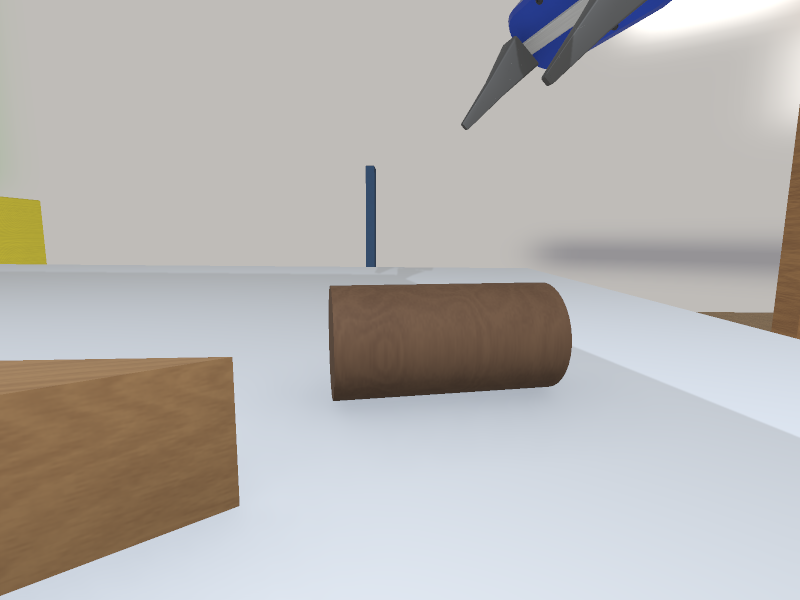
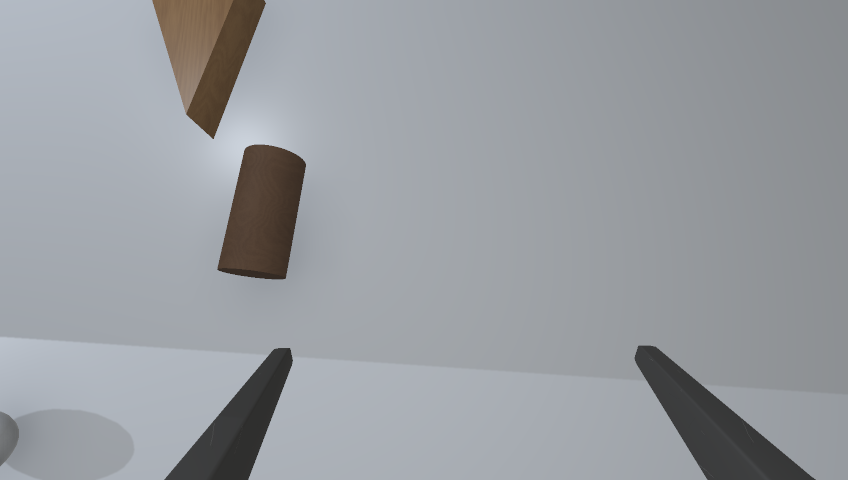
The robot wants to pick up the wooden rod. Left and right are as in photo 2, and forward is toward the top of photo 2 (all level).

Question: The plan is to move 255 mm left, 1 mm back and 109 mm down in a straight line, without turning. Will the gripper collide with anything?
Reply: No
